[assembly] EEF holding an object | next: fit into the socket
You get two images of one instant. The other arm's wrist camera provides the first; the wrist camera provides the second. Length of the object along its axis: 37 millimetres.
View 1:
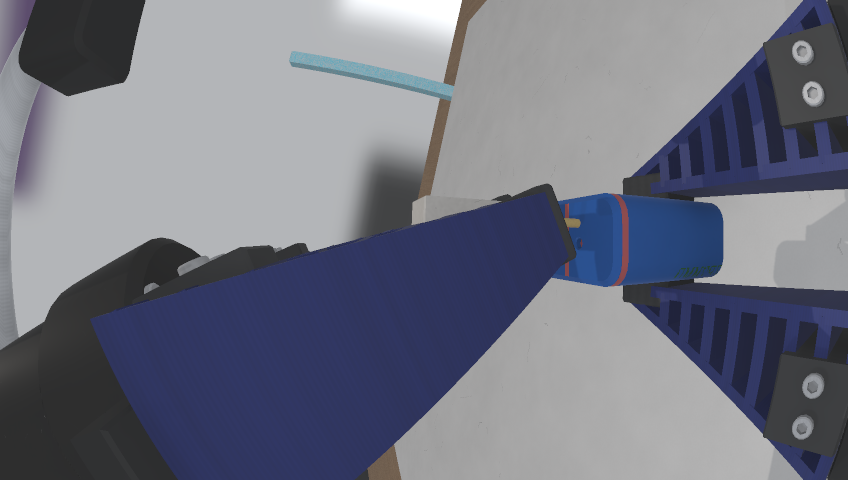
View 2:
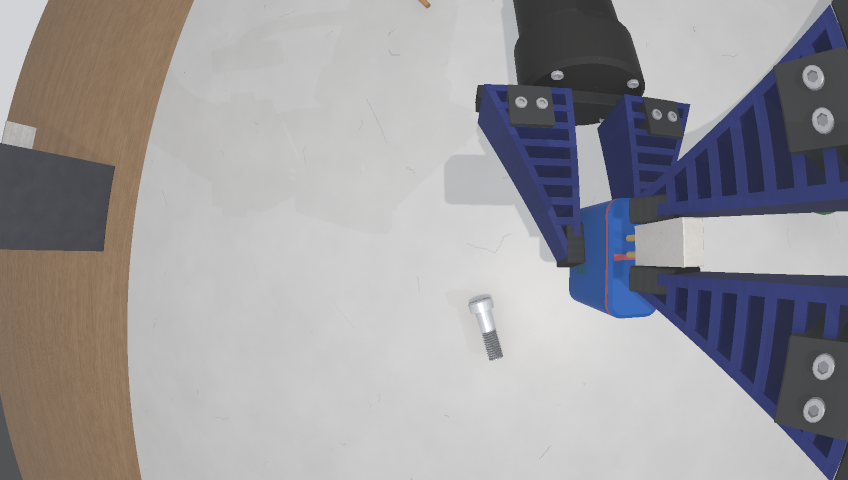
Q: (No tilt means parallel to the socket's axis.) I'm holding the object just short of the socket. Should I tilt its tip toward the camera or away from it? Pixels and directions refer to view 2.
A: Toward the camera.
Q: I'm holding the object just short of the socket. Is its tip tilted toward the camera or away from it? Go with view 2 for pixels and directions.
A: Away from the camera.
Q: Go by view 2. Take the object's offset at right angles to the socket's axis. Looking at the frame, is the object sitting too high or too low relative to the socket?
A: Too high
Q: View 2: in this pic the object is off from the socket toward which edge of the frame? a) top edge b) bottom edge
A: a
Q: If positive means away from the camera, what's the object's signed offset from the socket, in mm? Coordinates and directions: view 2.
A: -4.6 mm
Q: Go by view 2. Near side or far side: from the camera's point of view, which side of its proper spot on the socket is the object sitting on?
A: Near side
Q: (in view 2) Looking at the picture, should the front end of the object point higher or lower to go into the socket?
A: higher
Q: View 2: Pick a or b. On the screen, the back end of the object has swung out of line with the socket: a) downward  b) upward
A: b
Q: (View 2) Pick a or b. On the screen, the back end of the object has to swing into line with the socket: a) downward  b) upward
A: a
